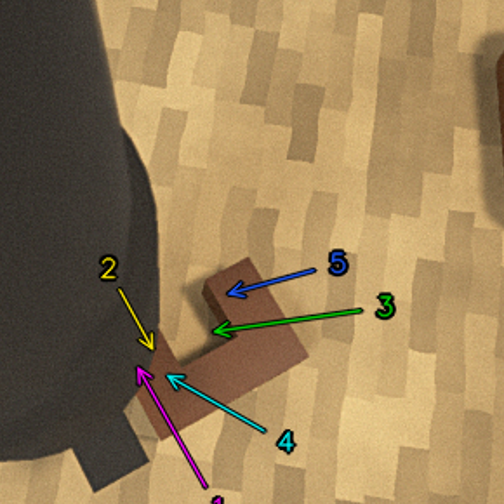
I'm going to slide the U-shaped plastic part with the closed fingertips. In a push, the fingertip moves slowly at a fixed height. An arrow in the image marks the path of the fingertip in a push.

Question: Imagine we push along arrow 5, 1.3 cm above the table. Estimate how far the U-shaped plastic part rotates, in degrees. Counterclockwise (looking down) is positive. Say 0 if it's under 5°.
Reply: 14
